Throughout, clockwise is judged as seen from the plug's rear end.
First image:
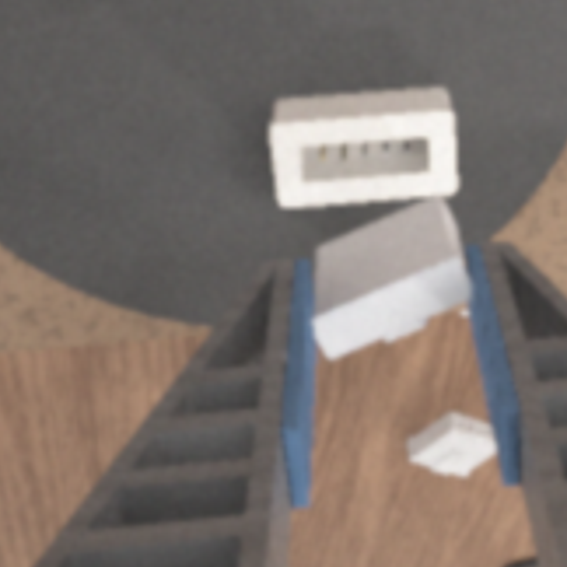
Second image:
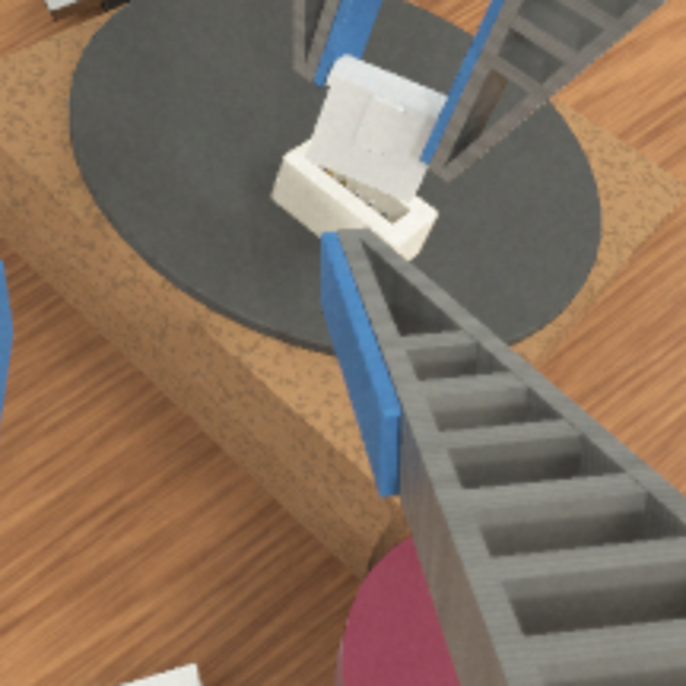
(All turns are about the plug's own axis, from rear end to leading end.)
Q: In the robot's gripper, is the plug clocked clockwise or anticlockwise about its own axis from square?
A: anticlockwise
